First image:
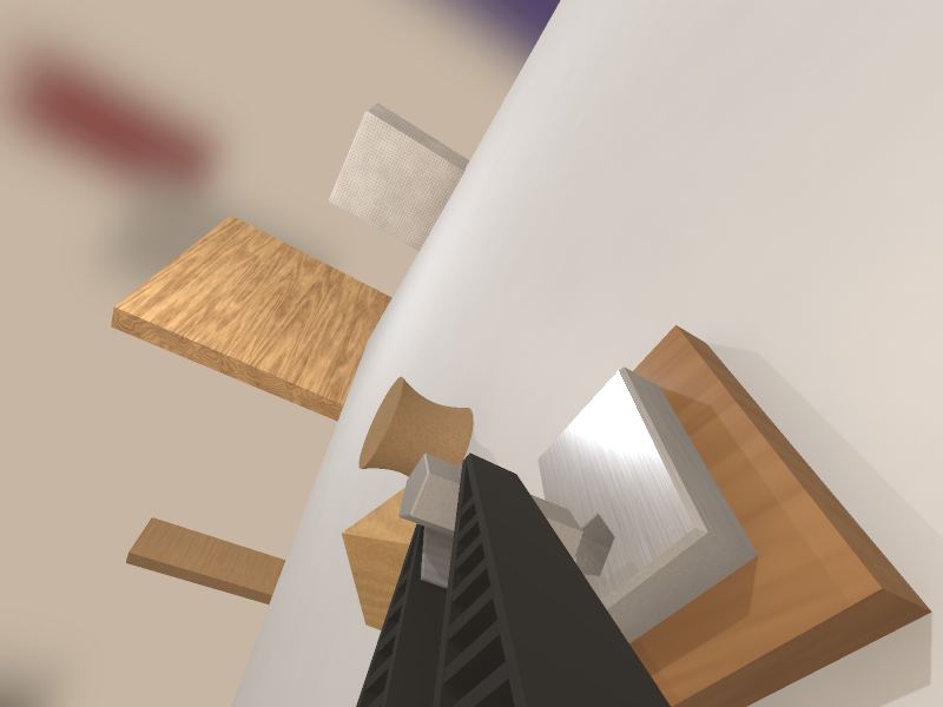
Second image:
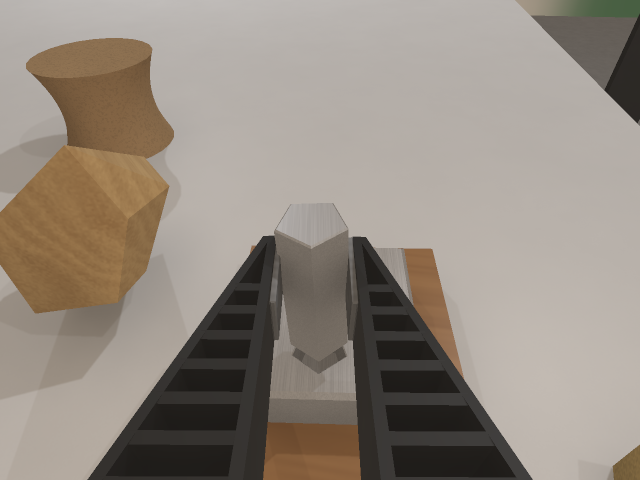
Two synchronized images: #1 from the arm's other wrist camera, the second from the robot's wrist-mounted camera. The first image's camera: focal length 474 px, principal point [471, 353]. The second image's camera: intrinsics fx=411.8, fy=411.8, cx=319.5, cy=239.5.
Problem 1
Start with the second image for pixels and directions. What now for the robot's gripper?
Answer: Roll the grasped pentagonal piece 2° clockwise, as seen from its tail end. Move the grasped pentagonal piece 2.9 mm away from the camera. Then slide it straight in.
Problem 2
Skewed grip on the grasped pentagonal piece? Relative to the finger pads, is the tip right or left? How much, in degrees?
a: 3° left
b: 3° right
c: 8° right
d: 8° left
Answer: b
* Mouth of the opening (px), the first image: [591, 545]
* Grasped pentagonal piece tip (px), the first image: [564, 542]
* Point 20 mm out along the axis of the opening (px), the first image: [536, 523]
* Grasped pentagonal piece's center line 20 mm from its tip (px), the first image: [504, 520]
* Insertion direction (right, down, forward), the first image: [0.86, 0.43, 0.28]
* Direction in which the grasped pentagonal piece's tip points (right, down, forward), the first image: [0.87, 0.41, 0.26]
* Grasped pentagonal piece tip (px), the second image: [318, 336]
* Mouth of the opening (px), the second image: [319, 347]
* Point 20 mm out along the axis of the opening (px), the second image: [319, 311]
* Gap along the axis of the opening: 10.8 mm
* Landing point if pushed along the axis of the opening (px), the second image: [319, 354]
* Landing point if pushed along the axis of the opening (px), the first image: [593, 554]
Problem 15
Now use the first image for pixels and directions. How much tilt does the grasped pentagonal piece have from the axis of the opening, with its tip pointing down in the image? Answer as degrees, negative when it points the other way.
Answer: -1
